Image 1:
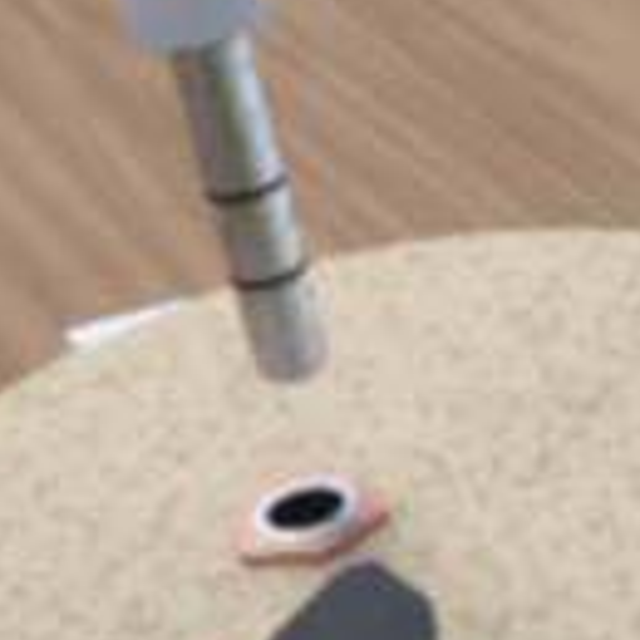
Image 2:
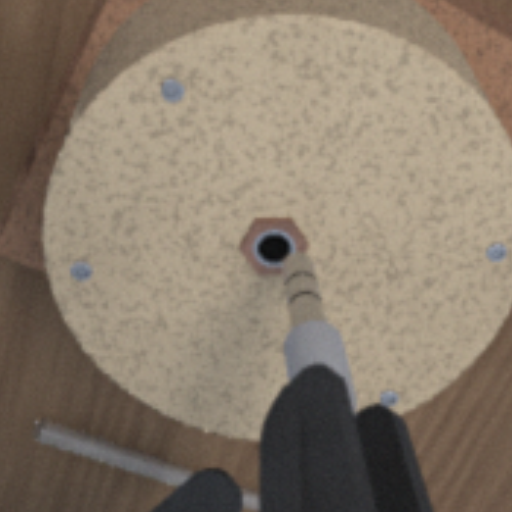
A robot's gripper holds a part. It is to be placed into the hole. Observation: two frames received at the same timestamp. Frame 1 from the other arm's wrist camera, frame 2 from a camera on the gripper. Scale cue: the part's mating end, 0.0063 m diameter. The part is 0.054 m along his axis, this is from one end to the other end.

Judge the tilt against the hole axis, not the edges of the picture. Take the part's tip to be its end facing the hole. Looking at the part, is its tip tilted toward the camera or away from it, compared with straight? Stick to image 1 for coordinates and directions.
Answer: toward

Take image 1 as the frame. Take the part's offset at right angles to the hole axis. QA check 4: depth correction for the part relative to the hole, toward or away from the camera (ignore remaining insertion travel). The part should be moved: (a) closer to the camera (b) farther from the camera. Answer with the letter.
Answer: a

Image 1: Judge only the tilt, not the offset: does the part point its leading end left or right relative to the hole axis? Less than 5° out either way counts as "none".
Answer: none

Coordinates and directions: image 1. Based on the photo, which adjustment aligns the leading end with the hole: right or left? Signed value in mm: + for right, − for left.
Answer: -2.4

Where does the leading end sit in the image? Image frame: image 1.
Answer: x=296, y=373

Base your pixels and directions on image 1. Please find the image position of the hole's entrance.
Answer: x=305, y=509

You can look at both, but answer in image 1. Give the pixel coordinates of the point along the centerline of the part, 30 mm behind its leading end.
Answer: x=201, y=26

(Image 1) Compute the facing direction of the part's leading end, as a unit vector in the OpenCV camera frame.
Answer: [0.16, 0.84, 0.51]

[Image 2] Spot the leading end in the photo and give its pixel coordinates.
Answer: x=297, y=264

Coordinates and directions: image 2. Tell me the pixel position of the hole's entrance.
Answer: x=274, y=248

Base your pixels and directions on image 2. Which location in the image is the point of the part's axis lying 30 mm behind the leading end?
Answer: x=313, y=346

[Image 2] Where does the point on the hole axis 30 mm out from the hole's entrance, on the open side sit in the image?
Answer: x=278, y=330

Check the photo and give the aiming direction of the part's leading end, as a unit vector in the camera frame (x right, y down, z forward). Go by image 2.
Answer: [-0.14, -0.52, 0.84]

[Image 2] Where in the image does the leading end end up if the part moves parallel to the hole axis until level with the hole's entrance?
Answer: x=294, y=238

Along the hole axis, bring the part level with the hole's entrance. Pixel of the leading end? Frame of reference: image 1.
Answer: x=326, y=477

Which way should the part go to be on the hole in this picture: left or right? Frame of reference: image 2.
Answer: left
